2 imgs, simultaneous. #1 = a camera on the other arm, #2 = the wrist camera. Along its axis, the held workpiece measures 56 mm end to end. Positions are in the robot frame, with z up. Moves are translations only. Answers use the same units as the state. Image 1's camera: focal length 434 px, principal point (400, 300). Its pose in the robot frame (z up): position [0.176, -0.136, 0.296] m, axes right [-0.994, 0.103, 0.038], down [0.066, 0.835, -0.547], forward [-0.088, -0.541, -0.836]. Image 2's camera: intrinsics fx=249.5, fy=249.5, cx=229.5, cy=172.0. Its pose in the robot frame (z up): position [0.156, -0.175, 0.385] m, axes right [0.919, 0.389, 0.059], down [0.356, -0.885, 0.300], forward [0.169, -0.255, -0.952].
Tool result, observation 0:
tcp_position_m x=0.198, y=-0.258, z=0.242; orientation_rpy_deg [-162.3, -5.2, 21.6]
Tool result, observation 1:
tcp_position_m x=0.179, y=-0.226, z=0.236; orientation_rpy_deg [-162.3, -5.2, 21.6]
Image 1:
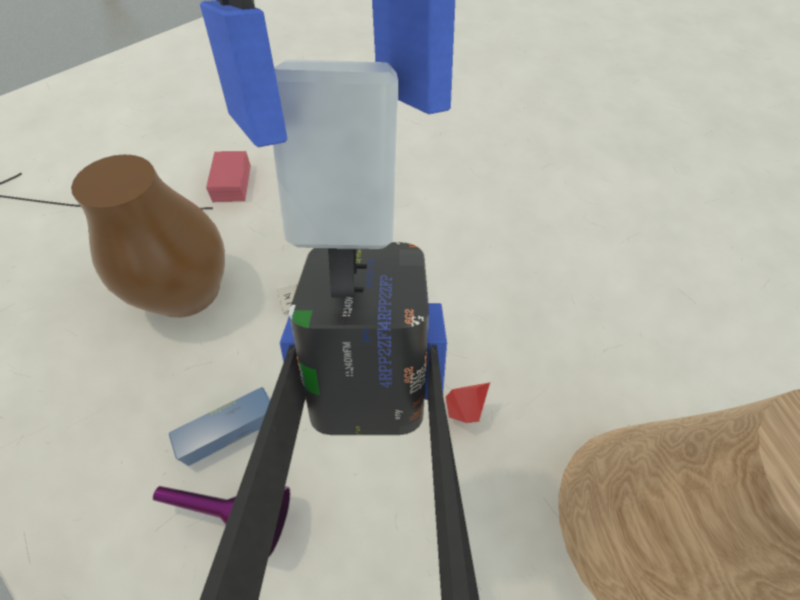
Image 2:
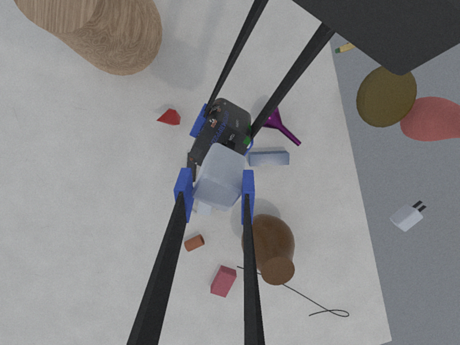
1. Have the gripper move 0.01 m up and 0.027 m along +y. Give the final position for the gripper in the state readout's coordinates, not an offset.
x=0.179, y=-0.199, z=0.246

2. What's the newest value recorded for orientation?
[-162.3, -5.2, 21.6]

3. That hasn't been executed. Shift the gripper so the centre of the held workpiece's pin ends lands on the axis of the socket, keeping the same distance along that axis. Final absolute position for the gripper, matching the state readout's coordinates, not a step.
x=0.177, y=-0.233, z=0.234
